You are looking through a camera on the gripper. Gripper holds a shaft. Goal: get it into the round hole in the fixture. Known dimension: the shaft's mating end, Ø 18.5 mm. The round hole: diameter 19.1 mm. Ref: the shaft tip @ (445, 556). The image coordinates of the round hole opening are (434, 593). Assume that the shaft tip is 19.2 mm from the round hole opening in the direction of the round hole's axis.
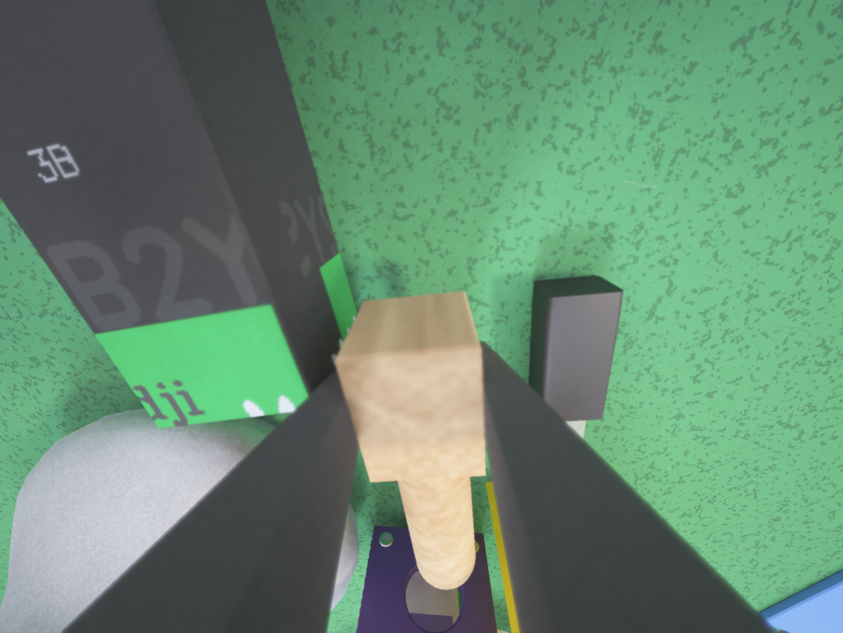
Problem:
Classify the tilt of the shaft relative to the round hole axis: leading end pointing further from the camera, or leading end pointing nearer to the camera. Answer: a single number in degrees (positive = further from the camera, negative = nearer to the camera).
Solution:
5

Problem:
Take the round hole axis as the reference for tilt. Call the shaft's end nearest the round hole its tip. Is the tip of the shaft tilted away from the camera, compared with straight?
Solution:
Yes
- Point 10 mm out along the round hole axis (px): (436, 576)

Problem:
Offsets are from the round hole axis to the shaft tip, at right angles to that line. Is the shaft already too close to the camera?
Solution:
No

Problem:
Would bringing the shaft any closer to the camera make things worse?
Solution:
No
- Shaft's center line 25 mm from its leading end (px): (438, 507)

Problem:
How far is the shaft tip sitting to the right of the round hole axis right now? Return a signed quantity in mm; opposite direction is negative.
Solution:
2.0

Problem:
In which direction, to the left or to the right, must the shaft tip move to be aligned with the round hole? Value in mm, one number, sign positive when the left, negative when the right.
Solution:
2.0
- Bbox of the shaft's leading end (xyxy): [423, 531, 469, 584]
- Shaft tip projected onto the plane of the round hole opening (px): (440, 589)
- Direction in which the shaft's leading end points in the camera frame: [0.12, 0.89, 0.45]
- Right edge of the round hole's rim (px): (462, 602)

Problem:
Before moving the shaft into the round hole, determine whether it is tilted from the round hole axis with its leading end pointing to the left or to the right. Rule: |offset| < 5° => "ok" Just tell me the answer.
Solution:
Right

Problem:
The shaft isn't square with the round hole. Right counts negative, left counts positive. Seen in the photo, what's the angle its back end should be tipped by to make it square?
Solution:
-9°
